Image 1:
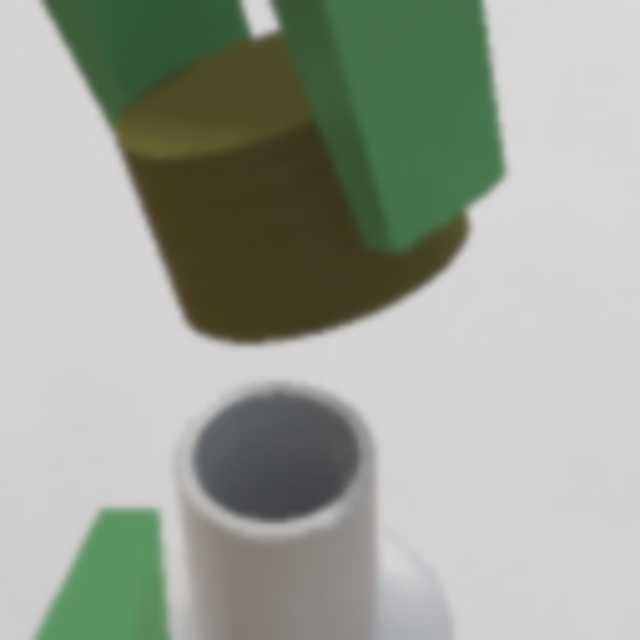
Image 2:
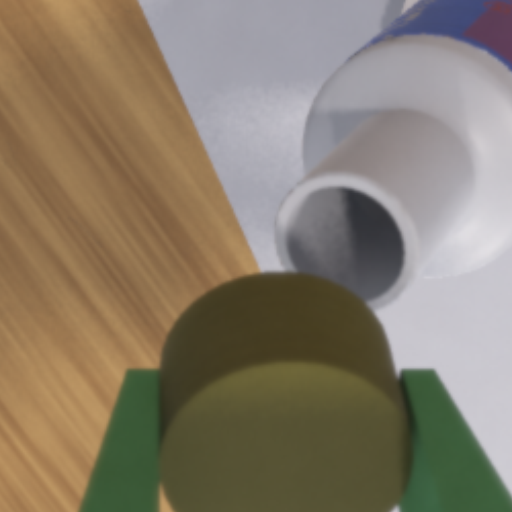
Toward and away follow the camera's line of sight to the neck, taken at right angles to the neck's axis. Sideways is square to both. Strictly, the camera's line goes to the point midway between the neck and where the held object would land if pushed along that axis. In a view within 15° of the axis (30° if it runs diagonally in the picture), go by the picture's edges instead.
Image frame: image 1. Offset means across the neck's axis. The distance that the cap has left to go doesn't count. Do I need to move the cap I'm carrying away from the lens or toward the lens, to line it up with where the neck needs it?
I need to move it toward the lens.

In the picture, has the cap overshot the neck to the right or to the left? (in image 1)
It has overshot to the right.

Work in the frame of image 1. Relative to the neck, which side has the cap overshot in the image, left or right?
Right

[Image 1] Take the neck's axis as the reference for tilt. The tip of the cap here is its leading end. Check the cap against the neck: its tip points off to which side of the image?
Right

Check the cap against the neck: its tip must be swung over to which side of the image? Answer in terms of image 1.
Left

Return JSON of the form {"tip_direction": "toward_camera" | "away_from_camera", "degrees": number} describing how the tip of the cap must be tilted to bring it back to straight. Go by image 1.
{"tip_direction": "away_from_camera", "degrees": 22.8}

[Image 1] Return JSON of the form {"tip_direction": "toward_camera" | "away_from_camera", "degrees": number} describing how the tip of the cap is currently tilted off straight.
{"tip_direction": "toward_camera", "degrees": 22.8}

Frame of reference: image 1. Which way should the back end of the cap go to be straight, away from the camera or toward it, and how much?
Toward the camera, 22.8 degrees.
